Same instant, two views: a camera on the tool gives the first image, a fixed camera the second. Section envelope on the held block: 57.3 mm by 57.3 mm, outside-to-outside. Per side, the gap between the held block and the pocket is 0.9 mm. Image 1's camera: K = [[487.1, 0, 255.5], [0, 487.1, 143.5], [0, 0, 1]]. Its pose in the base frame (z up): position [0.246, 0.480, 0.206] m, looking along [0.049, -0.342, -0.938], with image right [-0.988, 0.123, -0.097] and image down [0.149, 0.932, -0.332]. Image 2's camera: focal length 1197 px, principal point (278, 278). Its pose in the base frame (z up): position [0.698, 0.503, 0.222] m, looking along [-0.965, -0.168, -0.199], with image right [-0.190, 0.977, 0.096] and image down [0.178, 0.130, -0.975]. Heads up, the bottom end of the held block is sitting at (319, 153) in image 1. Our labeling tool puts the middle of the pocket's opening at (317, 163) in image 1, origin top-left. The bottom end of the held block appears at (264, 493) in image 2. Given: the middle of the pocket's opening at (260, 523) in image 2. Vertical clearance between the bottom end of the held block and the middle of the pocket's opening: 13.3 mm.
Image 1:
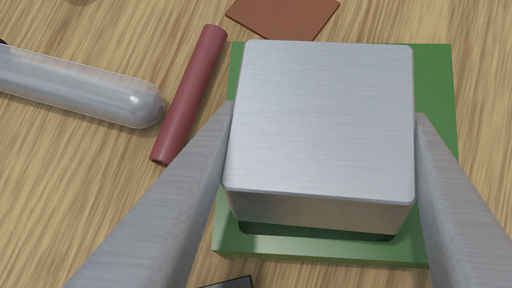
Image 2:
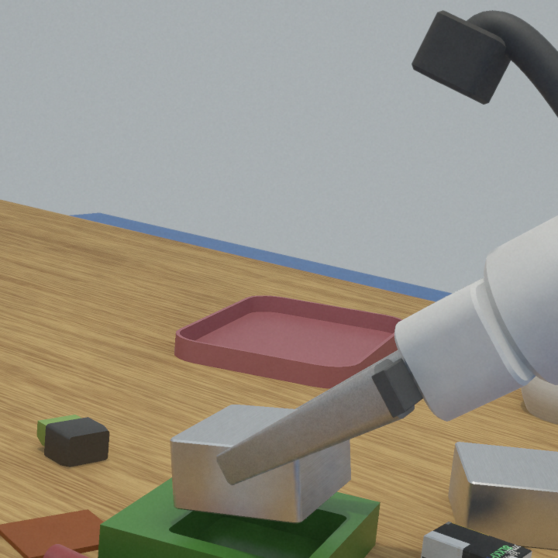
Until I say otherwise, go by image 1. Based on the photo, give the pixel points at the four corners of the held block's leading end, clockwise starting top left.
(254, 86), (397, 94), (398, 233), (234, 218)
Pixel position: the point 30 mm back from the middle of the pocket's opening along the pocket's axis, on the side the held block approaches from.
(319, 136)
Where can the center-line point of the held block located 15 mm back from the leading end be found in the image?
(320, 133)
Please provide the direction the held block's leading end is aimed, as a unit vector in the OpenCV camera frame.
[0.09, 0.46, 0.88]
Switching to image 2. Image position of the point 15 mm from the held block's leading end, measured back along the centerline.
(263, 459)
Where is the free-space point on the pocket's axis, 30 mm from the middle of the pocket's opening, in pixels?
(267, 456)
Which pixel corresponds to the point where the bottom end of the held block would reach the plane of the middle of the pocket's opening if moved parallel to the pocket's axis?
(261, 523)
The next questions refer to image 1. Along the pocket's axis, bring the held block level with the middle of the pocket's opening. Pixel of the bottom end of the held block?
(318, 164)
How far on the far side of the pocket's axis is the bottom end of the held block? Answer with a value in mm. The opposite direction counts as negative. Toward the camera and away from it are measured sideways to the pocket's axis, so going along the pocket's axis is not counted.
0
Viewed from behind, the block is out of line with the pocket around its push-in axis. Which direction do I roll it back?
Counterclockwise
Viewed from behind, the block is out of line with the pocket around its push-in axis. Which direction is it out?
Clockwise
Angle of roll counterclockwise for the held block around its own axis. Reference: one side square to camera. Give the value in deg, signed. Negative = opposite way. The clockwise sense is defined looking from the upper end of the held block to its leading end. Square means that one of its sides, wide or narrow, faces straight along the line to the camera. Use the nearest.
-2
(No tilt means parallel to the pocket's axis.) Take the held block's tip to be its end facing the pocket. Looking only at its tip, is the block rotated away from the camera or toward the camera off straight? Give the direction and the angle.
Toward the camera, 8°
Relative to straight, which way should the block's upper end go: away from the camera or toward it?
Its upper end should go toward the camera.
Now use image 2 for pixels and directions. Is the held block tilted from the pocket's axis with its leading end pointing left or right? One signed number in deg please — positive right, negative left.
8
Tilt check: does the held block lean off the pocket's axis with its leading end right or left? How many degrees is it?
8° right
